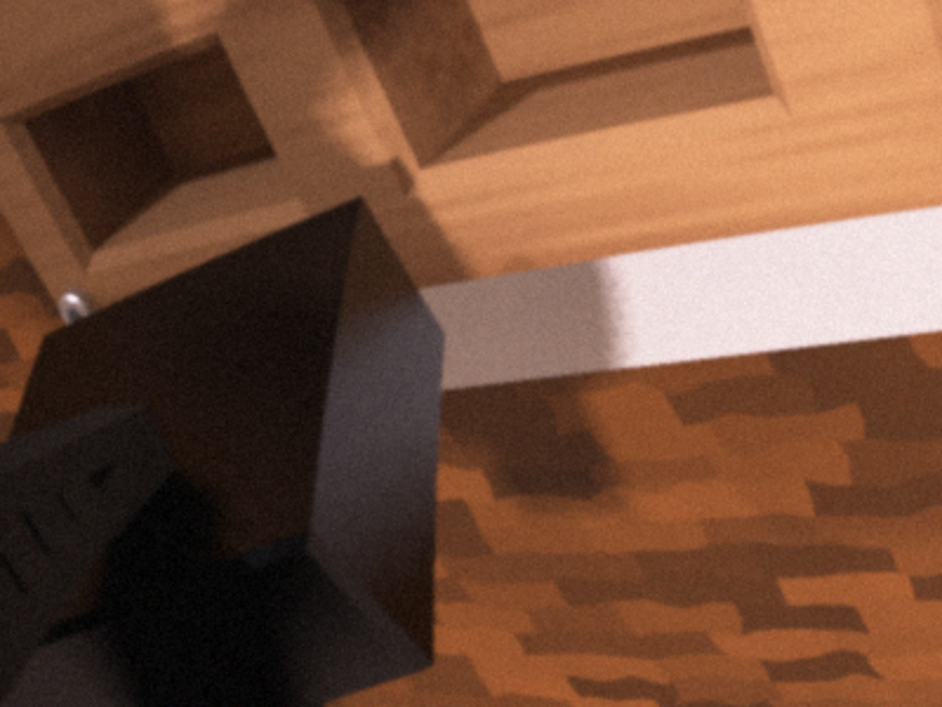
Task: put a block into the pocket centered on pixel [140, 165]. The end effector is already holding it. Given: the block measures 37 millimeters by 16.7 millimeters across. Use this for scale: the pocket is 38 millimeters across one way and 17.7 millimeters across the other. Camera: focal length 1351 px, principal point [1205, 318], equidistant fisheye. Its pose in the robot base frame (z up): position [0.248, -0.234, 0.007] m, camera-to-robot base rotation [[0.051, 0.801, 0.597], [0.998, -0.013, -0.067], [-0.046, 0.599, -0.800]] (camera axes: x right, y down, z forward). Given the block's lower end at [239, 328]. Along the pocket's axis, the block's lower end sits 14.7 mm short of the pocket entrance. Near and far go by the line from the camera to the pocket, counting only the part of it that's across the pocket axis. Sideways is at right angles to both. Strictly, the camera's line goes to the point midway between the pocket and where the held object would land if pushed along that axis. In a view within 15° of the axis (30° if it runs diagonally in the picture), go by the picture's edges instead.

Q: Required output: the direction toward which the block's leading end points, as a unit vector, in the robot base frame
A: [-0.13, -0.40, -0.91]

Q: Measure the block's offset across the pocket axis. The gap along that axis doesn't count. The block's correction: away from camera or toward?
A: Away from the camera.

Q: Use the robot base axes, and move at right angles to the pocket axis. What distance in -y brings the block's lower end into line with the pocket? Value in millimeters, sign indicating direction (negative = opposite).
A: 22

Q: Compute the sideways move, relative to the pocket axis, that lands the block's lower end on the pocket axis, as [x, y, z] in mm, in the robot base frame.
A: [-10.0, -21.9, 0.0]

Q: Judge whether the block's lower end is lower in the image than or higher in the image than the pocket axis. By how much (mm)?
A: 19 mm lower

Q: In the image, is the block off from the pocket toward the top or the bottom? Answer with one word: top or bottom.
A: bottom

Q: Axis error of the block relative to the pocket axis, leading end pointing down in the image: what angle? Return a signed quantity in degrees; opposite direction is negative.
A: -16.8

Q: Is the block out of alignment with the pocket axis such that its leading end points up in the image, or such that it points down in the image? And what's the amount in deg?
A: 16.8° up

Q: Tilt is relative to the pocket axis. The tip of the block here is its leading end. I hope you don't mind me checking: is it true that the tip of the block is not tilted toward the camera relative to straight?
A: Yes

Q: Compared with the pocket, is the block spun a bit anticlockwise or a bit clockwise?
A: clockwise

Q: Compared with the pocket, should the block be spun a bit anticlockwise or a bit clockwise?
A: anticlockwise

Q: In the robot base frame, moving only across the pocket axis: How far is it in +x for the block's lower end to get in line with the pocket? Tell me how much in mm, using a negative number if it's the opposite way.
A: -10
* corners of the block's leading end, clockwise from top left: [57, 332], [359, 200], [433, 323], [142, 439]
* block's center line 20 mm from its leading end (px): [205, 490]
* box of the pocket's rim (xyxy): [13, 50, 291, 261]
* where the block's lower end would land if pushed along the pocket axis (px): [318, 237]
